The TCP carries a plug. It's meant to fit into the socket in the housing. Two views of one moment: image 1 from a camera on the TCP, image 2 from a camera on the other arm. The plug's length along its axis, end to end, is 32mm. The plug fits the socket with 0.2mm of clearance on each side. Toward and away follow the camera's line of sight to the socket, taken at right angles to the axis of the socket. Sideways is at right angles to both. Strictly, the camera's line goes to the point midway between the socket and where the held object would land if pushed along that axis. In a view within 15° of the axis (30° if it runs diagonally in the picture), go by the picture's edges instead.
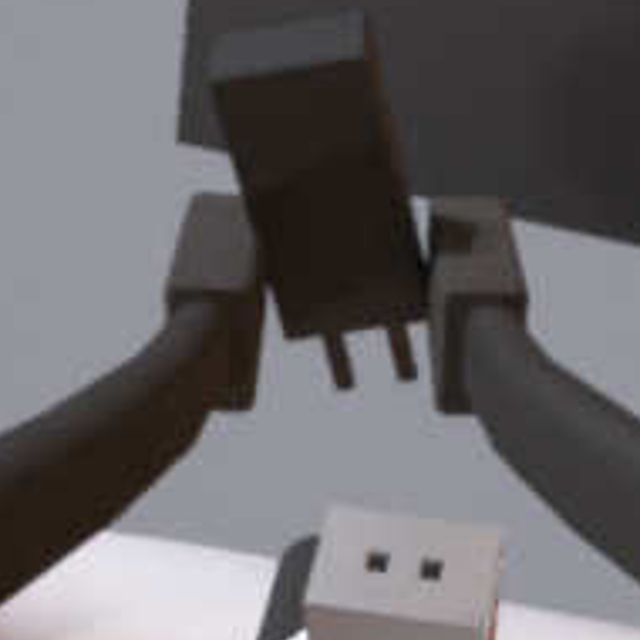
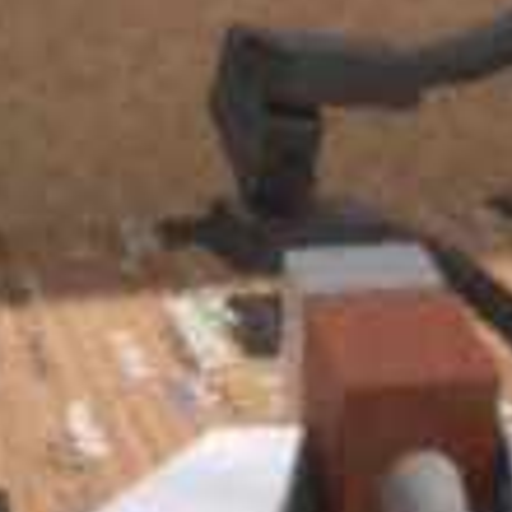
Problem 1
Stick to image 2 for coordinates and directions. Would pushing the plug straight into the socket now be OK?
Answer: No. Swing the plug's tail end 12° away from the camera, pivoting on its leading end. Turn it 11° clockwise, as seen from its tail end. Shift the plug 1.4 mm left and 1.5 mm away from the camera. Then guide it straight in.
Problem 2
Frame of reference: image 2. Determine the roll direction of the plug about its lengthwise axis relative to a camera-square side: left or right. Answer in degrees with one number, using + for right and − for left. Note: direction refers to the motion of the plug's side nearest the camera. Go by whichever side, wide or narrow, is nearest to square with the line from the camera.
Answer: 35
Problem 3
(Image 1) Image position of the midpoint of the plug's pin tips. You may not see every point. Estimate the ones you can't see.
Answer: [376, 379]
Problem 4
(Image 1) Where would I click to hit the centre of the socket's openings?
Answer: [404, 565]
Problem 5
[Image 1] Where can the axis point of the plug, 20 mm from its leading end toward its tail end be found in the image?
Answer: [324, 180]
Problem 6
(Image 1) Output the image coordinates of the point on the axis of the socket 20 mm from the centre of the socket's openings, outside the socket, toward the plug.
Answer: [403, 425]
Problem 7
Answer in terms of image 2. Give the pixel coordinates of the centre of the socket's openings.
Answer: [349, 339]
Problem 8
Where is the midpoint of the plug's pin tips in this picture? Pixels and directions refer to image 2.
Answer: [303, 207]
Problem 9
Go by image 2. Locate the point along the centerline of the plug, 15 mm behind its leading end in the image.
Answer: [271, 135]
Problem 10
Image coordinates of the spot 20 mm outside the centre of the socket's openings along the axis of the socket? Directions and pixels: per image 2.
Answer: [307, 248]
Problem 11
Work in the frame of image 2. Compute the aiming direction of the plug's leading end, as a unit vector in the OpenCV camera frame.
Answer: [0.30, 0.38, -0.87]
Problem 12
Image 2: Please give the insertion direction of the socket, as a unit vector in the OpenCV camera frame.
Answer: [0.25, 0.20, -0.95]
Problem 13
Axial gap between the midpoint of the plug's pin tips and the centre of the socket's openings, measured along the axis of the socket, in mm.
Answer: 26.0 mm
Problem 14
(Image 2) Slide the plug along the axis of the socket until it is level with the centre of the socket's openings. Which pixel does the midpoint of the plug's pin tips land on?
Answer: [357, 316]
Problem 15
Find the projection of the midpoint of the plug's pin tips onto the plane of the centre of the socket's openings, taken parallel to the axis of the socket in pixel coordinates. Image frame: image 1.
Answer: [382, 567]
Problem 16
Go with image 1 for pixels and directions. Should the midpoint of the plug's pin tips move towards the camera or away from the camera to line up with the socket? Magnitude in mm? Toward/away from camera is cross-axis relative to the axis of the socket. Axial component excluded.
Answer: 0.2 mm away
